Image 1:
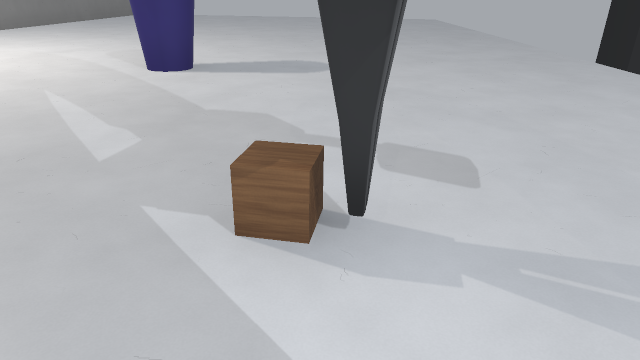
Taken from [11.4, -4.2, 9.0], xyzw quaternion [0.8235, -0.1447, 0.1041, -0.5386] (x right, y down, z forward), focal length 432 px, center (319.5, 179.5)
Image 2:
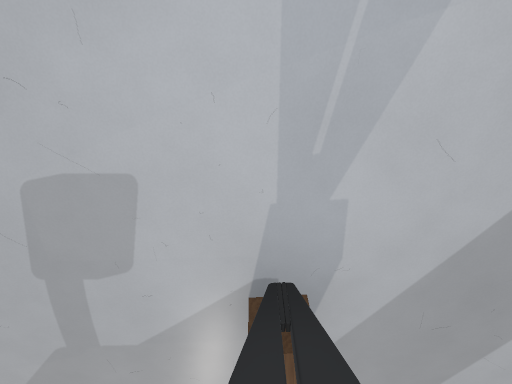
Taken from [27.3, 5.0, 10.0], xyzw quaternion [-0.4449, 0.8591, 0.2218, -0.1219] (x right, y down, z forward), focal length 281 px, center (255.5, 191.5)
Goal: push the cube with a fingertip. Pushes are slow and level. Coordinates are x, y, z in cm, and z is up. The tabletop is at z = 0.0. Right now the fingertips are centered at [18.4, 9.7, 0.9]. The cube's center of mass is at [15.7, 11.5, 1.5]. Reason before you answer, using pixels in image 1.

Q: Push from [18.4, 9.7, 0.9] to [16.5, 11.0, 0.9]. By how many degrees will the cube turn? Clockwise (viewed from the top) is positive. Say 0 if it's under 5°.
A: Center of mass: [280, 189]
Path: [357, 211] to [303, 204]
The line of the push goes through the center of mass.
That leaves almost no lever to turn it.
Answer: 0
